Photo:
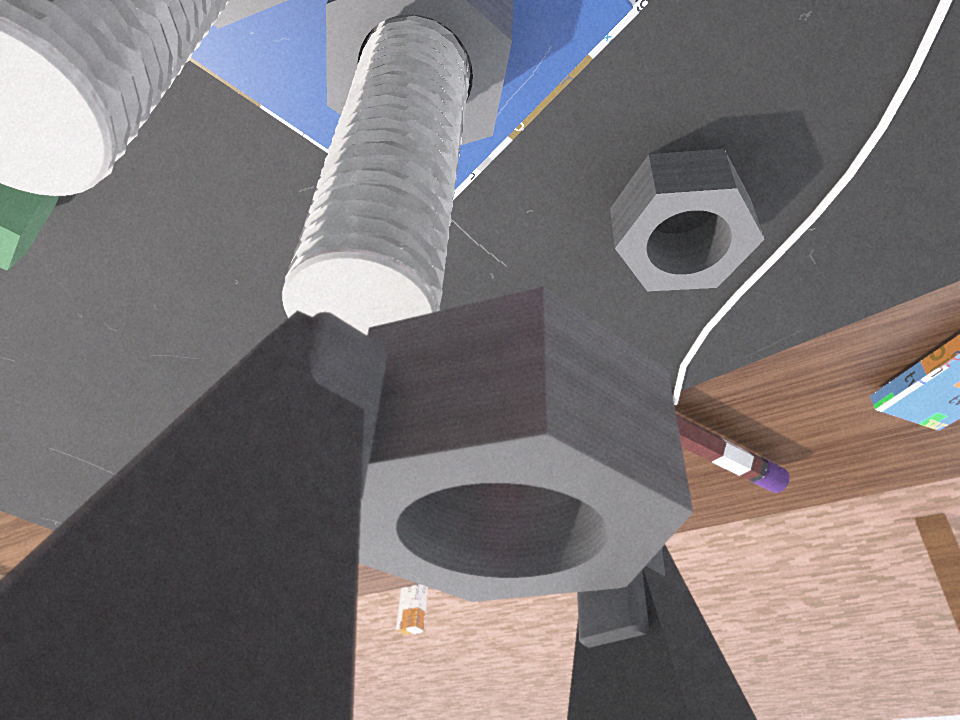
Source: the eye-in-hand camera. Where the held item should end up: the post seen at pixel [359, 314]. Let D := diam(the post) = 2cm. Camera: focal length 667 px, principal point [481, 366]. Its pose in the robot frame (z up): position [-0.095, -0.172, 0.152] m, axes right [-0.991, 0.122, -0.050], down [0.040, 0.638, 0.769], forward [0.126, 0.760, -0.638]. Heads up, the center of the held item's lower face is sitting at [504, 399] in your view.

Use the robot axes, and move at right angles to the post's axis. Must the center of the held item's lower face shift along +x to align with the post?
yes
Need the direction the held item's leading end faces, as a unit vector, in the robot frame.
[0.01, 0.00, -1.00]
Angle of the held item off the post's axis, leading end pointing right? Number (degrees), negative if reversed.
-0.5
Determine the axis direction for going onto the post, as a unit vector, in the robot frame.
[0.00, 0.00, -1.00]
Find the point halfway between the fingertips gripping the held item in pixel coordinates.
[495, 446]
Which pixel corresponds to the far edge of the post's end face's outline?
[359, 360]
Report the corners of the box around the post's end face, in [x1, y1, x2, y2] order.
[286, 258, 432, 361]
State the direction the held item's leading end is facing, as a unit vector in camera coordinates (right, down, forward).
[0.04, -0.77, 0.64]
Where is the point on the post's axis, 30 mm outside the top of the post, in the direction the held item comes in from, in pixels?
[307, 540]
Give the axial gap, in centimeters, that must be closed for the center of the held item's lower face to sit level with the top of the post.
1.05 cm
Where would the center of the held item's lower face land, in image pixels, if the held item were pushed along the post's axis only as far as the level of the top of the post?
[507, 332]
